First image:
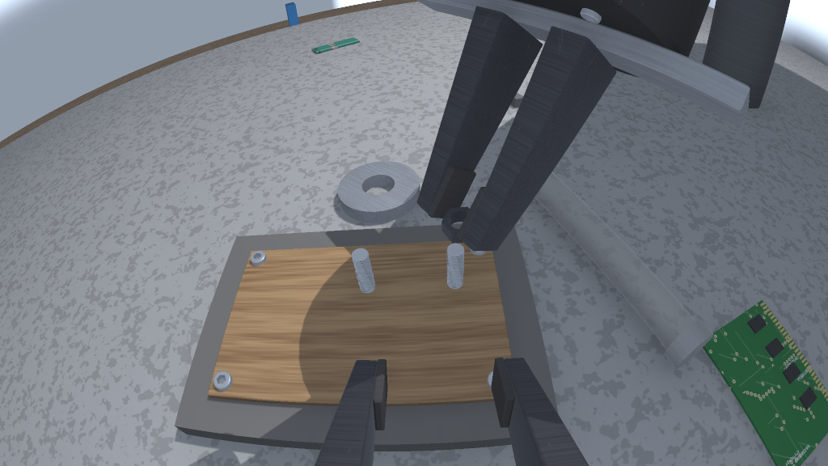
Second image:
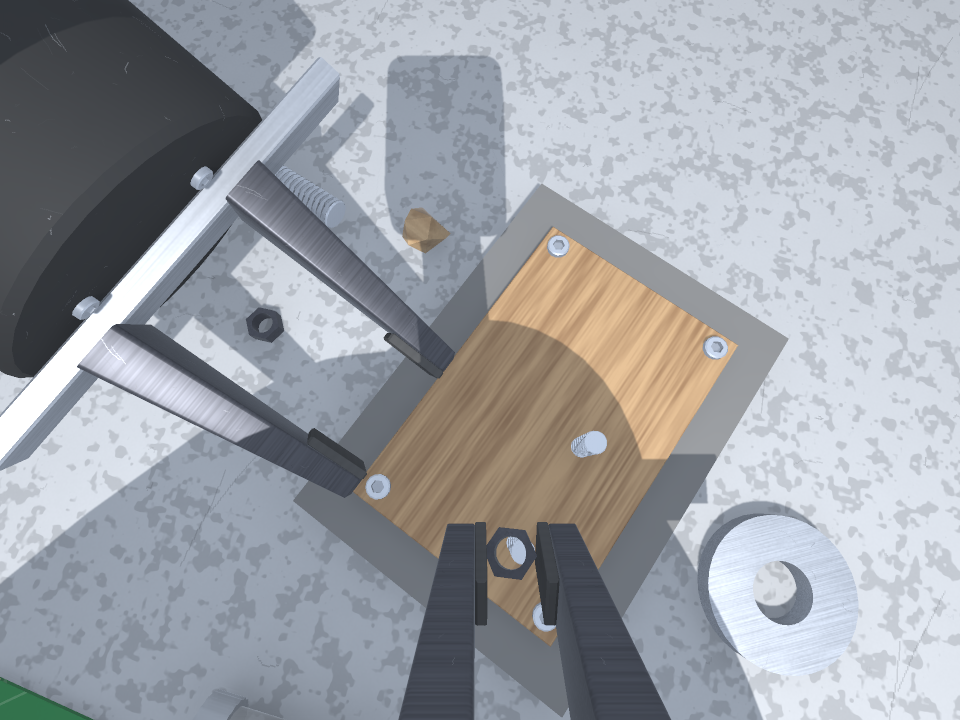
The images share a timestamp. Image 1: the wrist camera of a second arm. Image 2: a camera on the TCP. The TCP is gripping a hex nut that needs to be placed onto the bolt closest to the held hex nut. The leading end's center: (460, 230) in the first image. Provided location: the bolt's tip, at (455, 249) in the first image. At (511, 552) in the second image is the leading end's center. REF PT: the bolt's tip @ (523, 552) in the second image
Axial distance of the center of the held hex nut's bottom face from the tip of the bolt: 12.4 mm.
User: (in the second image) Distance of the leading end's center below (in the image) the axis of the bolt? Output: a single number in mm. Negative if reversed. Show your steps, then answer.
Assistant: Leading end at (511, 552), bolt at (523, 552)
Gap along the axis ≈ 12.4 mm
Pushed straight on, it lands at (507, 545)
Its miss has a component of 6.5 px toward the top of the picture
Scale that way ≈ 4.42 px/mm
Offset = 6.5 / 4.42 = 1.5 mm
So: -1.5
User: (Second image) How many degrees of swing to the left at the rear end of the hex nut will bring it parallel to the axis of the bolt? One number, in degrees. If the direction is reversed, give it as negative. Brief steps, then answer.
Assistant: Leading end at (511, 552)
10 mm back along its center line: (508, 553)
If it were straight, that would be at (514, 560)
The difference has a component of 6.2 px to the left
At about 5.09 px/mm, that's 6.2 / 5.09 = 1.2 mm
Its rear end leans asin(1.2 / 10) = 7° that way, so its leading end points to the right
So: -7
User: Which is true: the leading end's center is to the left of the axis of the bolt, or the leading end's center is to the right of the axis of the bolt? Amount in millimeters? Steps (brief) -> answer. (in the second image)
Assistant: Leading end at (511, 552), bolt at (523, 552)
Gap along the axis ≈ 12.4 mm
Pushed straight on, it lands at (507, 545)
Its miss has a component of 15.2 px to the left
Scale that way ≈ 4.17 px/mm
Offset = 15.2 / 4.17 = 3.6 mm
So: 3.6 mm left
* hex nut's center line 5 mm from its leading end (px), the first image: (460, 220)
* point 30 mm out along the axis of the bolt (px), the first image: (456, 176)
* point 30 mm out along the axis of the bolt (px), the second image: (538, 575)
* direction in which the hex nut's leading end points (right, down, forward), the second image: [0.12, 0.36, 0.93]
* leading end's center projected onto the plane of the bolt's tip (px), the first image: (459, 257)
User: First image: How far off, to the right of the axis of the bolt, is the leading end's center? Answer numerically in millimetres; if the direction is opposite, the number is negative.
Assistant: 1.3
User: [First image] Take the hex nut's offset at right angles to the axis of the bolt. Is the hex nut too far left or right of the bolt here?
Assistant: right
